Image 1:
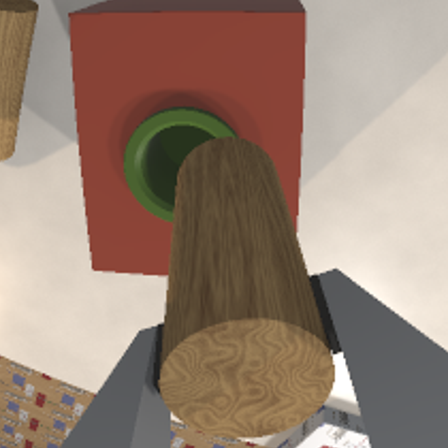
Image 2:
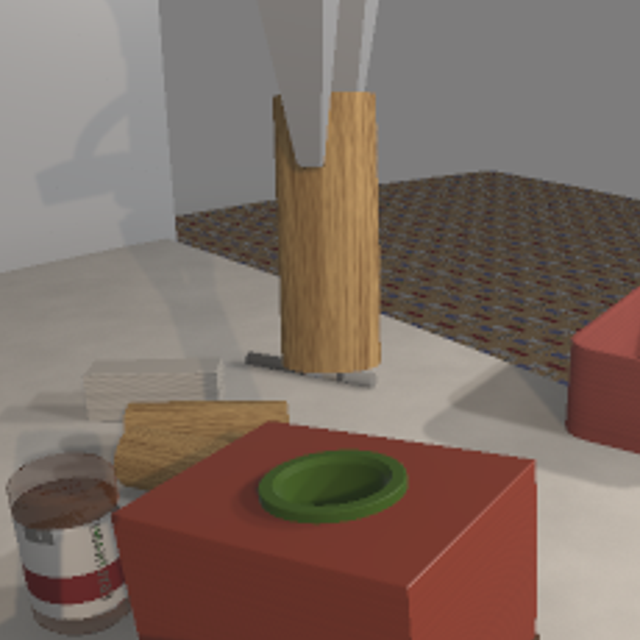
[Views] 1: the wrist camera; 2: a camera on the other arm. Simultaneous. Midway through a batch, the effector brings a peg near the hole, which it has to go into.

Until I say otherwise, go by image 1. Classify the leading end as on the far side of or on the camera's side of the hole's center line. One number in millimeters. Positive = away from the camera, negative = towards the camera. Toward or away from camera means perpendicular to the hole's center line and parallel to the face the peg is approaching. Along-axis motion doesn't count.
-14
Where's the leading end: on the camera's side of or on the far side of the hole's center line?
camera's side
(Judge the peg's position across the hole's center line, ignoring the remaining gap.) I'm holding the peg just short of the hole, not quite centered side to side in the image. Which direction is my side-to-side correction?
Leftward.
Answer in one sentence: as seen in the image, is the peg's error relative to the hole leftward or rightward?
Its error is rightward.
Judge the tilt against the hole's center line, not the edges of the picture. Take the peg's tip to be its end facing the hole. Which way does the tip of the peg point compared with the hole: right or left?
Left
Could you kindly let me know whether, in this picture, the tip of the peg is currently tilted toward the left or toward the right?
The tip is tilted toward the left.
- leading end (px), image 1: (227,184)
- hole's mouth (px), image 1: (184,169)
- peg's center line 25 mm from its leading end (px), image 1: (231,223)
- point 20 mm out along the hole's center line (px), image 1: (175,192)
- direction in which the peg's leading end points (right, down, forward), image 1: [-0.02, -0.33, 0.94]
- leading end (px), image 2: (331,362)
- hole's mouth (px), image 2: (331,478)
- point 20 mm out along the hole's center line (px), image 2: (325,419)
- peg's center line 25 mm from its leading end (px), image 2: (329,285)
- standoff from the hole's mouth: 31 mm
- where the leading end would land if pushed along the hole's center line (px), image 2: (341,452)
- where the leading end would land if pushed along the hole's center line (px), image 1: (234,149)
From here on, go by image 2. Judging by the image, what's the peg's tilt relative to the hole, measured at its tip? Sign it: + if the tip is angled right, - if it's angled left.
-5°
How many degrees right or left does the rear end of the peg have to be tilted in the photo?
5° left.
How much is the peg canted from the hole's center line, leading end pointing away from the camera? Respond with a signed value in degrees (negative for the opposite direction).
-5
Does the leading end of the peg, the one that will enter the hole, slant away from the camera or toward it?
toward
